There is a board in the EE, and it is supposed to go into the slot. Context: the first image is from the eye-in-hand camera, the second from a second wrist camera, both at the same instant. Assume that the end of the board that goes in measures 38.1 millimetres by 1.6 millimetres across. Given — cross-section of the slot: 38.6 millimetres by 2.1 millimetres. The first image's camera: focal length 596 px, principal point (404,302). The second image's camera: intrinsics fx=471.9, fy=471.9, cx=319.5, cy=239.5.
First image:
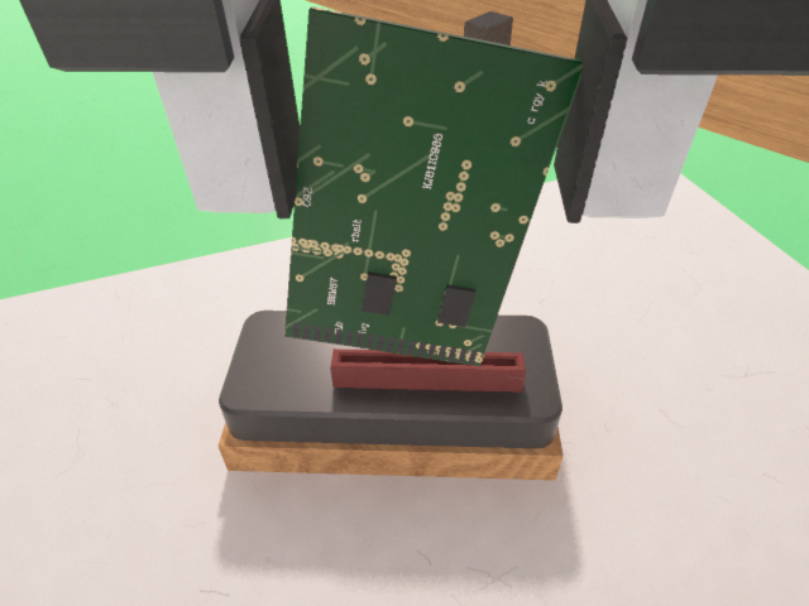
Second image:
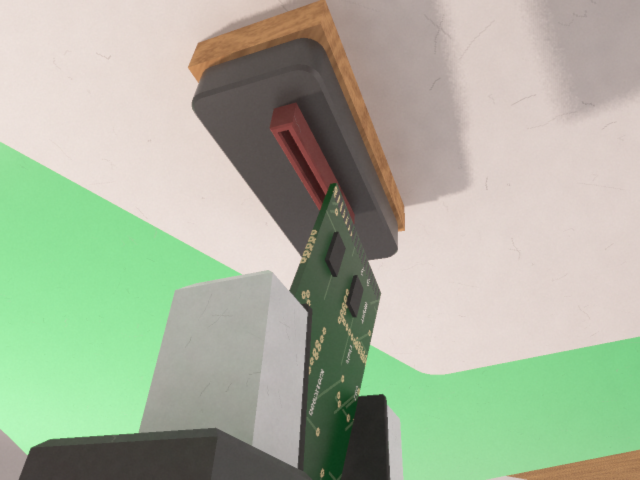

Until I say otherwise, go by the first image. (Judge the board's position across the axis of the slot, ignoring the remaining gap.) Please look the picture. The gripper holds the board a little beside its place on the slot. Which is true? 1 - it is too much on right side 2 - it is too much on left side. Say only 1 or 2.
2
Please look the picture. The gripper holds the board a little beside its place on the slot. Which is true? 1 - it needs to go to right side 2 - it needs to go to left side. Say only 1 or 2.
1
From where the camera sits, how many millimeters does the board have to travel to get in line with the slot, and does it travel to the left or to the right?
9 mm, to the right
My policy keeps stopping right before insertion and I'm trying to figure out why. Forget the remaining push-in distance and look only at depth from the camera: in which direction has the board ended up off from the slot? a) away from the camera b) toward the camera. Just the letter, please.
b
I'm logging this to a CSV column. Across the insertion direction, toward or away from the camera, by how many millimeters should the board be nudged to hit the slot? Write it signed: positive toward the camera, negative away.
-8
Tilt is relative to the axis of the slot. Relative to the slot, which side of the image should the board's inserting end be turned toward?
Right
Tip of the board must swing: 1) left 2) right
2
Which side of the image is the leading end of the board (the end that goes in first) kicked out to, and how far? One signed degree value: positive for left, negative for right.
11°
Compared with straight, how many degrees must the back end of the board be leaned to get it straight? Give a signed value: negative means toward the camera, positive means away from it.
-6°
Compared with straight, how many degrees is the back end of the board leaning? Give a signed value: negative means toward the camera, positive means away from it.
+6°
